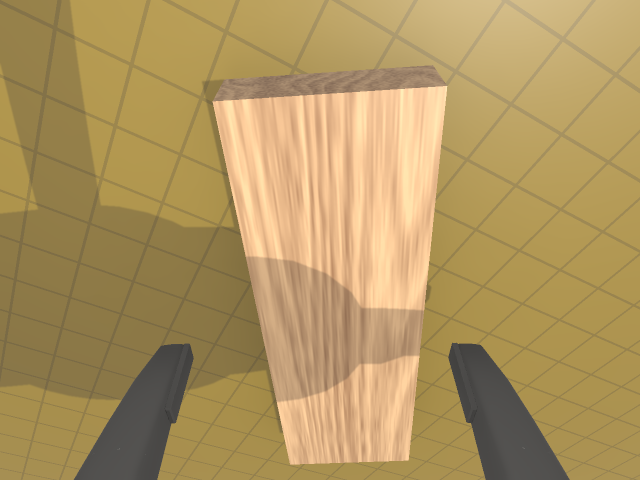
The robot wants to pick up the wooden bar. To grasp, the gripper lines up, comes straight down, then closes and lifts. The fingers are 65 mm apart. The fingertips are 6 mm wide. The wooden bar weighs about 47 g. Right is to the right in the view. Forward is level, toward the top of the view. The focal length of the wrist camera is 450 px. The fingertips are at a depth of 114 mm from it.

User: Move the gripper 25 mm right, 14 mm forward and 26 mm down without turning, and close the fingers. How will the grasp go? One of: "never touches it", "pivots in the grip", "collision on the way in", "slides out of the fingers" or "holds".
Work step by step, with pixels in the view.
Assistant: Open fingertips: [294, 243] and [527, 242]
Their height above the table: -4 mm
Way in: a finger hits the wooden bar at [291, 291].
Answer: collision on the way in

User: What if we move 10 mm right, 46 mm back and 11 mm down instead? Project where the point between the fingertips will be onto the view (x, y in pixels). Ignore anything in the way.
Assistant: [349, 414]

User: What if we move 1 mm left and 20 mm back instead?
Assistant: [318, 395]
